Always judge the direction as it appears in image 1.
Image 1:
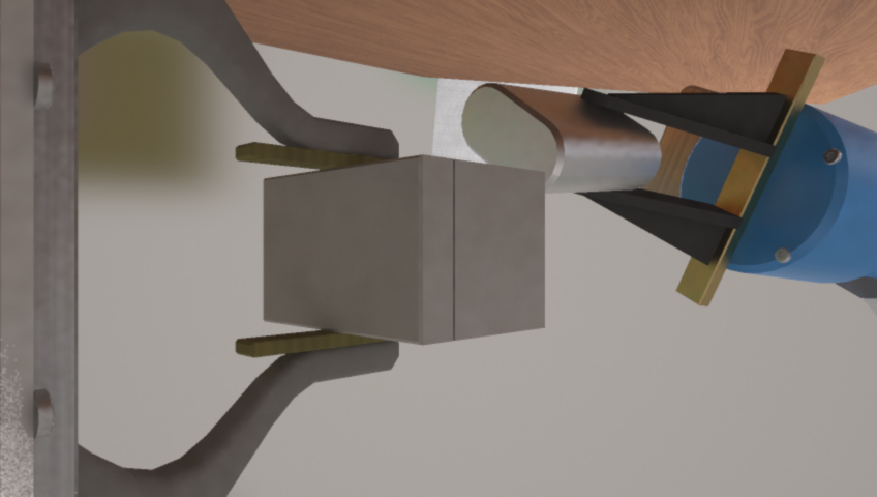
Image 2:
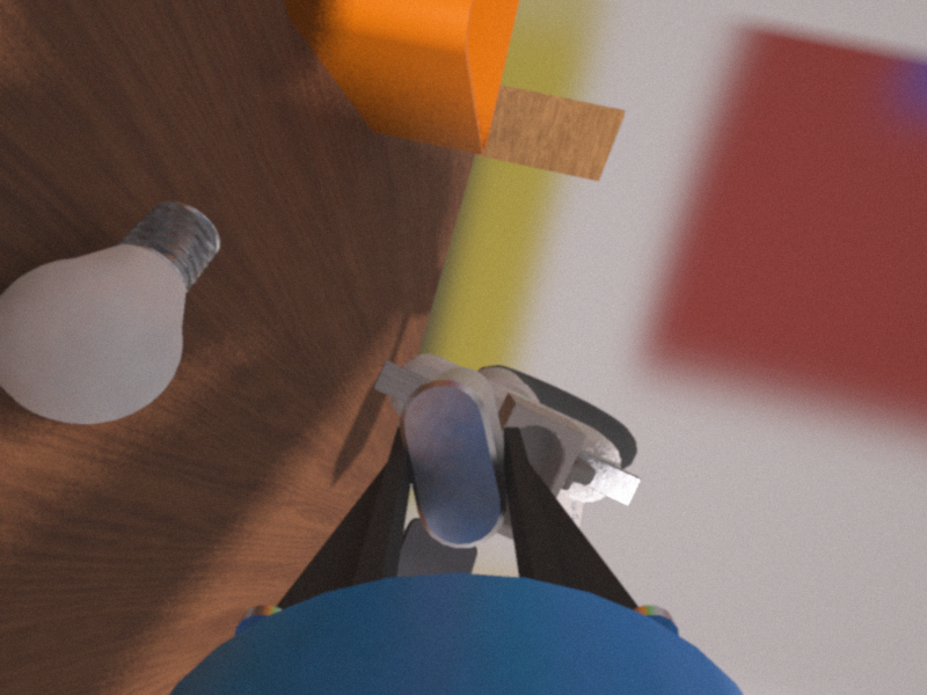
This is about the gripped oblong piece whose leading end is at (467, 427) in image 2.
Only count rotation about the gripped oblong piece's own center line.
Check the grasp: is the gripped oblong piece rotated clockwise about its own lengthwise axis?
yes
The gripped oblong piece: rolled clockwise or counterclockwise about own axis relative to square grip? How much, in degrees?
clockwise, 13°
